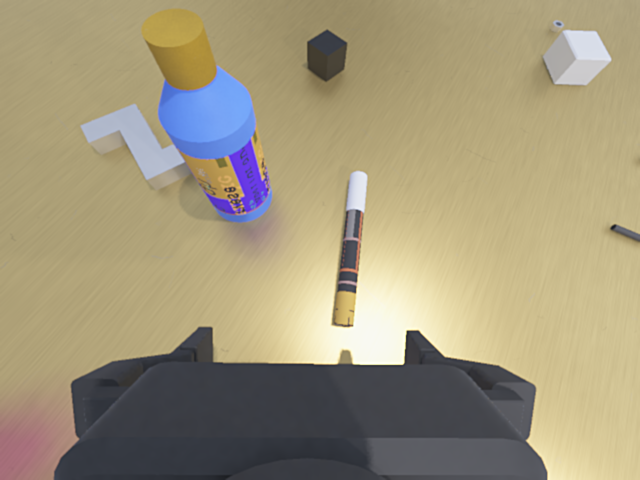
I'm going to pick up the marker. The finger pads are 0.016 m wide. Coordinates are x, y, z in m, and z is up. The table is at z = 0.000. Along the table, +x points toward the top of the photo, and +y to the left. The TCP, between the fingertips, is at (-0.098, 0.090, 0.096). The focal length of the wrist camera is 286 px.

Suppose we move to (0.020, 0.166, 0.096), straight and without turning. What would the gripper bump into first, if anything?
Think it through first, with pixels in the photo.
Path of the gripper's tip: (309, 346) to (190, 144)
Height above the table: 0.096 m to 0.096 m
Nothing is in the way.
Answer: Nothing

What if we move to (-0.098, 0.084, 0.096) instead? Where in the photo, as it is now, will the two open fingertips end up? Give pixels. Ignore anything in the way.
(227, 345) and (417, 347)

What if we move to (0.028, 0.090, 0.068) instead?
(250, 161) and (373, 165)
